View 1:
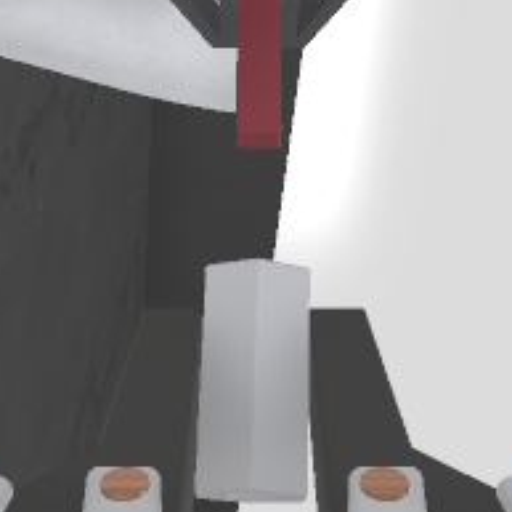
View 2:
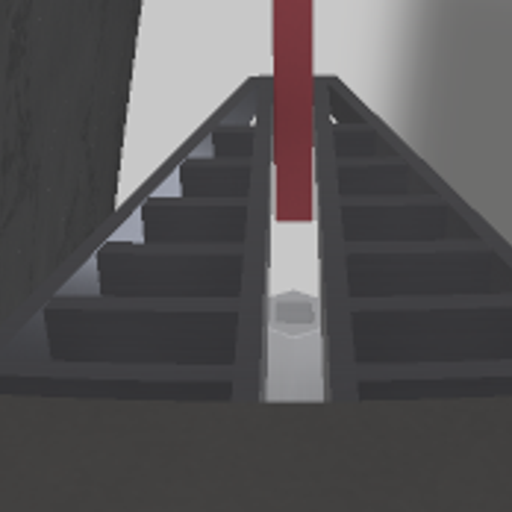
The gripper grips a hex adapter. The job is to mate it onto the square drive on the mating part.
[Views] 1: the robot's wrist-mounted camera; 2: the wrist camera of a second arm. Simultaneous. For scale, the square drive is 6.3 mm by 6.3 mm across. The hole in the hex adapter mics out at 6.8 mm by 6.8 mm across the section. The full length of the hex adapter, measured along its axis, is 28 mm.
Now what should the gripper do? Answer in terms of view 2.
It's lined up and straight, so guide it straight on.
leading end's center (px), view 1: [258, 274]
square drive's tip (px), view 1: [258, 140]
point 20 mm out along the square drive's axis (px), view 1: [259, 277]
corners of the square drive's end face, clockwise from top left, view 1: [239, 131], [279, 131], [278, 148], [239, 148]
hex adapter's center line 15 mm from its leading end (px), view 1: [254, 390]
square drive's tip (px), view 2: [294, 215]
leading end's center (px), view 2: [293, 312]
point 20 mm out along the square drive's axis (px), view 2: [294, 314]
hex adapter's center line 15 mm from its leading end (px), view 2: [291, 377]
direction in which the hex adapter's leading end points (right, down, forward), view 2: [0.02, -0.93, -0.36]
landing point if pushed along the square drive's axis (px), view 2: [293, 215]
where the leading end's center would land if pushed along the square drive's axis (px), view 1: [257, 140]
